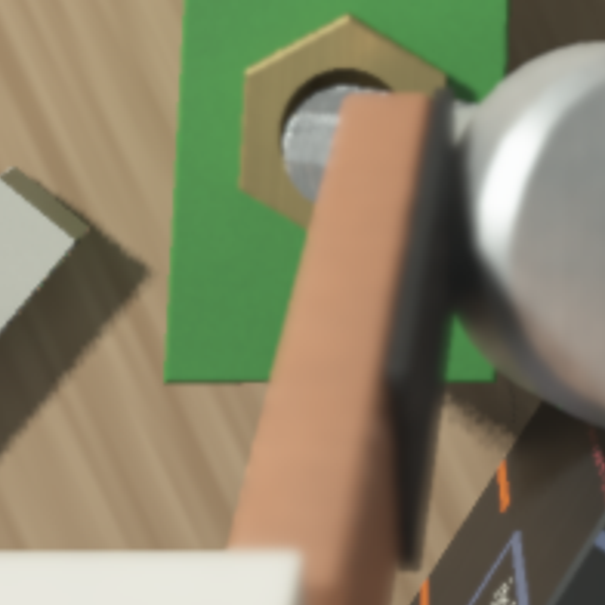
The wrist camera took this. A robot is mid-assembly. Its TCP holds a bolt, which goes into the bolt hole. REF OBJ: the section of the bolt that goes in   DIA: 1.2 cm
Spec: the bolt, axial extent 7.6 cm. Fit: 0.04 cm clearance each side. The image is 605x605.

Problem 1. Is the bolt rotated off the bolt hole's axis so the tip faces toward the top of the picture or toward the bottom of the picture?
down
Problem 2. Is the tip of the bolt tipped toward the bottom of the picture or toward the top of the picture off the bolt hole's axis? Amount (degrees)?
4° down
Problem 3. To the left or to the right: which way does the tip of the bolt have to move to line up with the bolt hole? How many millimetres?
0.1 mm right
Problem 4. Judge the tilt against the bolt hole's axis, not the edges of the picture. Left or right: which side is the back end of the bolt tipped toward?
Right
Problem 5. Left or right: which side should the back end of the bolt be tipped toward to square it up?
Left
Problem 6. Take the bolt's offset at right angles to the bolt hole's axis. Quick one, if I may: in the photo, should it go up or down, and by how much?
Up, 1.0 mm
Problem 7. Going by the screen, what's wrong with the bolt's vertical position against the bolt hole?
It's low
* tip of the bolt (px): (340, 146)
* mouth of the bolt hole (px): (343, 132)
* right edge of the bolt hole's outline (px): (406, 131)
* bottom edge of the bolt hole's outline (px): (342, 196)
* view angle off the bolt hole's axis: 8°
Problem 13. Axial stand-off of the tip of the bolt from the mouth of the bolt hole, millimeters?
Hard to tell from nearly end-on: probably 0 to 10 mm. A side view would help.
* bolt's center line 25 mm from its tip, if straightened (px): (324, 191)
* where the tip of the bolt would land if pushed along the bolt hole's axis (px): (342, 142)
